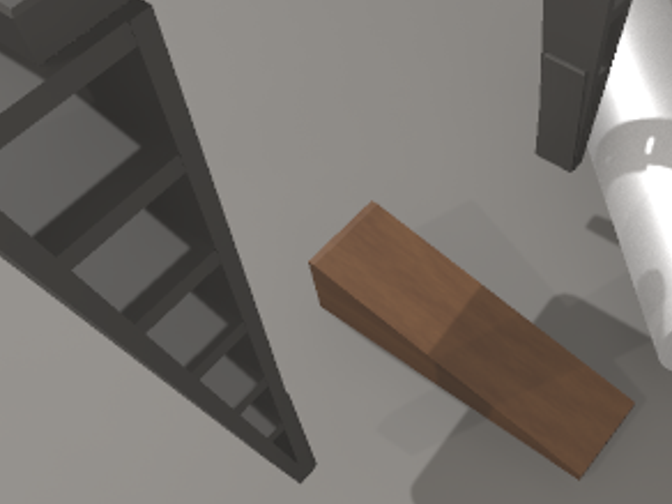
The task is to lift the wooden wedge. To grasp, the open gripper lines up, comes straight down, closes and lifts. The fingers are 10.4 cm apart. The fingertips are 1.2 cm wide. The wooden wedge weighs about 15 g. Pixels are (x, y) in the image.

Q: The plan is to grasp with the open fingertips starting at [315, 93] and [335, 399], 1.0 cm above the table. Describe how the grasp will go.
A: A finger catches its edge, and pushes it aside.
